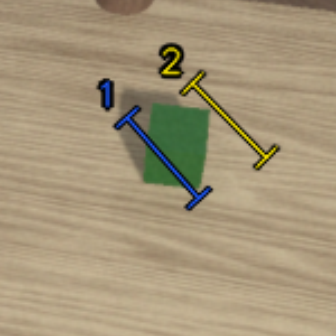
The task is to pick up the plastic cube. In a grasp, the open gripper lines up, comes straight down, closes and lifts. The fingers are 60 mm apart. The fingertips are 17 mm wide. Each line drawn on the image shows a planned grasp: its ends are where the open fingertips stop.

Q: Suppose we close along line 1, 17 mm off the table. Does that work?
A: No.
